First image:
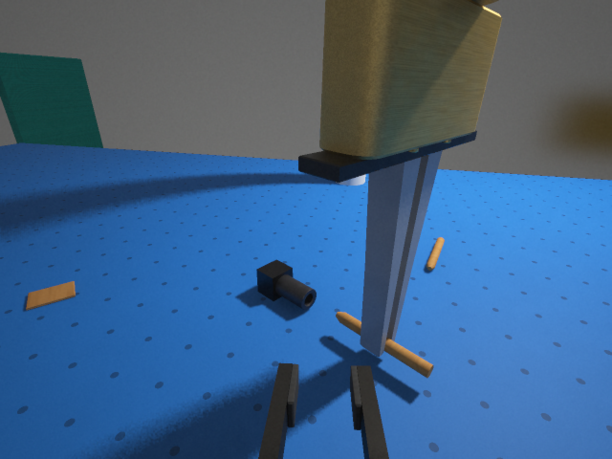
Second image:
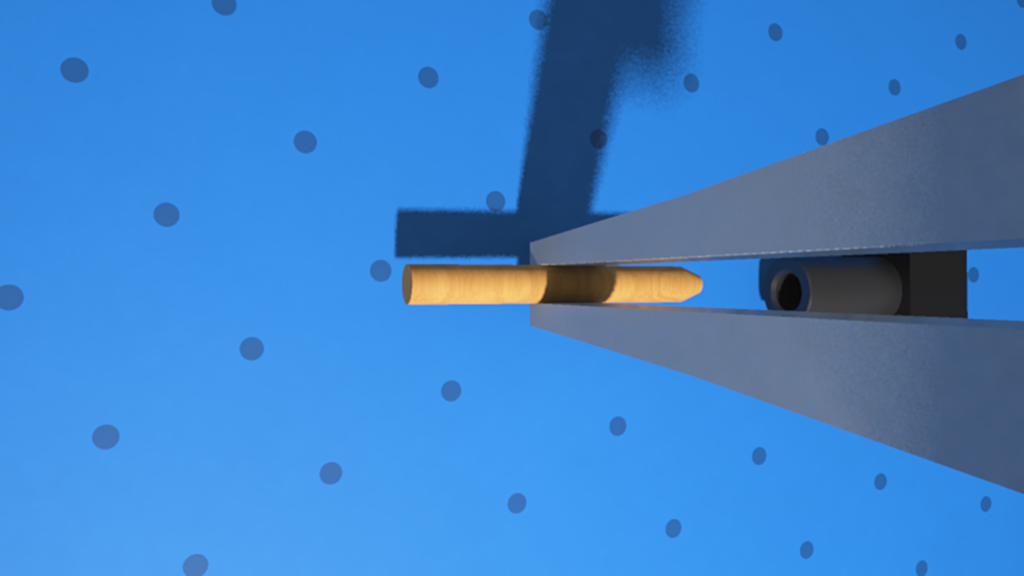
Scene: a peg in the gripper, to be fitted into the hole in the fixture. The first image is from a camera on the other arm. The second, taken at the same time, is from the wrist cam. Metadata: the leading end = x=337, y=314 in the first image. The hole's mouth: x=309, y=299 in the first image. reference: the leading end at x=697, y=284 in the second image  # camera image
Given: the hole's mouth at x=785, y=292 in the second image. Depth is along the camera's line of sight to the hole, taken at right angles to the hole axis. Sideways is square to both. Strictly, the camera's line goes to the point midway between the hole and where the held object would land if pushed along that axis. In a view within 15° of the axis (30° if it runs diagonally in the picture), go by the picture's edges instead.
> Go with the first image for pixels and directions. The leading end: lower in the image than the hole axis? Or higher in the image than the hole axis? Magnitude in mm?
1.1 mm higher

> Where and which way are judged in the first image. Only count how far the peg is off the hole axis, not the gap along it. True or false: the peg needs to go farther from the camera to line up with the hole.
True

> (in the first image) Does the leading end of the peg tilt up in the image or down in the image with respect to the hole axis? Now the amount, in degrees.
2 deg up

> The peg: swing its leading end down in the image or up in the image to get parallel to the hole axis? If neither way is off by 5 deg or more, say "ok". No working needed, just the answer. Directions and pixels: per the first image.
ok
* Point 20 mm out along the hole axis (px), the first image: x=329, y=311
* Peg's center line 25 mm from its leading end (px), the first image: x=366, y=332
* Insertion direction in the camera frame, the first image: [-0.73, -0.29, 0.61]
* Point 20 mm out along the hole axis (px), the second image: x=720, y=293
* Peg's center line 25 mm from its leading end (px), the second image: x=601, y=284
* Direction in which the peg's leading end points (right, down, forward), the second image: [0.93, 0.00, 0.38]
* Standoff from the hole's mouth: 29.3 mm
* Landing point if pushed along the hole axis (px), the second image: x=797, y=282
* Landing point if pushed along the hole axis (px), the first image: x=307, y=296
